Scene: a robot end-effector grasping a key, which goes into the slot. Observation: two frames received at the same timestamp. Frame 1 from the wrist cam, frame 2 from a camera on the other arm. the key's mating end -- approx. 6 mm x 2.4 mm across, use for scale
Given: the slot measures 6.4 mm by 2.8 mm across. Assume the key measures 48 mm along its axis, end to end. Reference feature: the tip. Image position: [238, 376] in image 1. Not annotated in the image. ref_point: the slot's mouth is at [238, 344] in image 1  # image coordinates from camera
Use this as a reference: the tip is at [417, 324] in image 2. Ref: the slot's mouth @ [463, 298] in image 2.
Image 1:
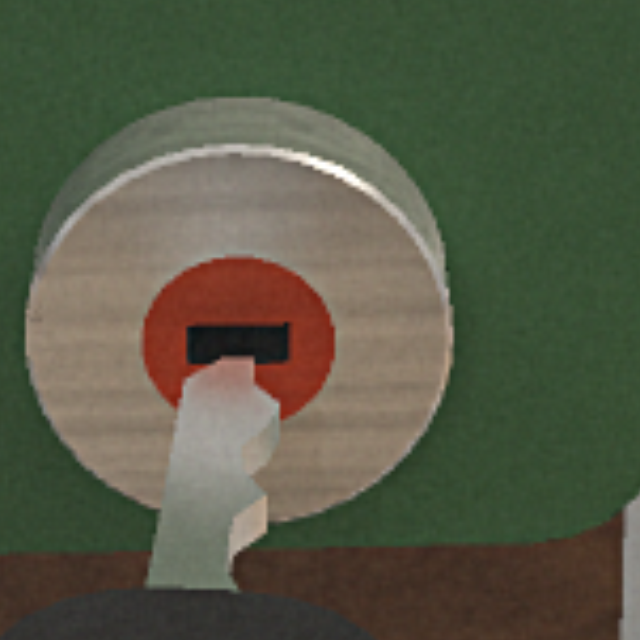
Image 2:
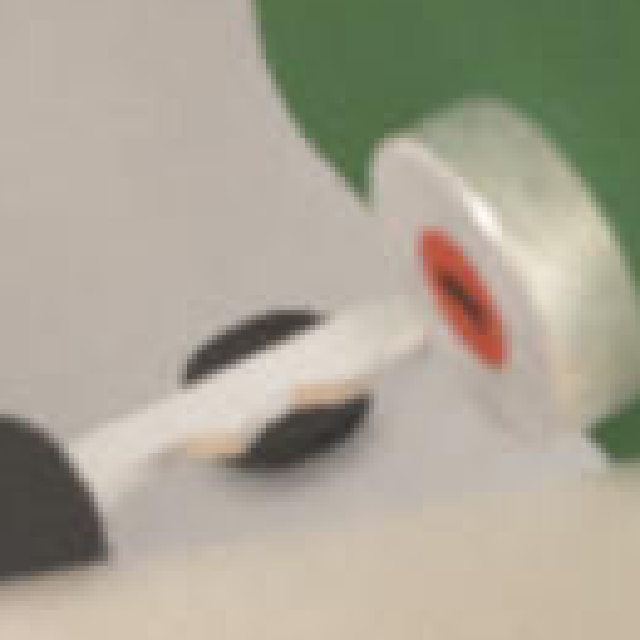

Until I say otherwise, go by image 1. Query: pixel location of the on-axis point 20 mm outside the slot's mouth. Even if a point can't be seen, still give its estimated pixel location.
[234, 507]

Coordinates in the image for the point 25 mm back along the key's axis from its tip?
[205, 594]

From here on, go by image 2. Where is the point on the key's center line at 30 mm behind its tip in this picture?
[46, 504]

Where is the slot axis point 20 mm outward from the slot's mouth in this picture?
[233, 424]

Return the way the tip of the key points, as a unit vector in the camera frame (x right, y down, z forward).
[0.81, -0.40, 0.42]

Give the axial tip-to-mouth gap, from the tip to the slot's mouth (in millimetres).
4.2 mm

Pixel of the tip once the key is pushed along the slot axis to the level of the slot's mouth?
[463, 299]

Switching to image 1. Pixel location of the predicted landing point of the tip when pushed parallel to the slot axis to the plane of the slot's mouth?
[239, 344]

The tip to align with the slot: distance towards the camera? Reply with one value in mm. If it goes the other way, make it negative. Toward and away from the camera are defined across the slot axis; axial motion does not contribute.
0.0

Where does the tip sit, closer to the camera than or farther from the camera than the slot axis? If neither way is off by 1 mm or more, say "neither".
neither

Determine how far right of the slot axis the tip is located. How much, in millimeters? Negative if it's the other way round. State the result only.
0.0

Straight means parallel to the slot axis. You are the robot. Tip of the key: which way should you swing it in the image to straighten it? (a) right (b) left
b

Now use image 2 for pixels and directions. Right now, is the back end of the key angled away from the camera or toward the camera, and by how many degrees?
Away from the camera, 2.0 degrees

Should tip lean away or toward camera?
away
